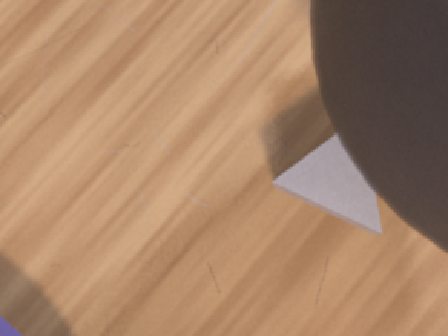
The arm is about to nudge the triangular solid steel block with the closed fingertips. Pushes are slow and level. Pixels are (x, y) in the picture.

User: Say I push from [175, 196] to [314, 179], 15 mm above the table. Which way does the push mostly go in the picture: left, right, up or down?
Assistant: right

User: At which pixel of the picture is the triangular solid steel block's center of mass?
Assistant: [336, 179]

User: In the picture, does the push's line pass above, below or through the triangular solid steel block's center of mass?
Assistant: Through it

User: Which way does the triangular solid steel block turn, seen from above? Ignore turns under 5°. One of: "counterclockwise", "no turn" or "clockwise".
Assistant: no turn
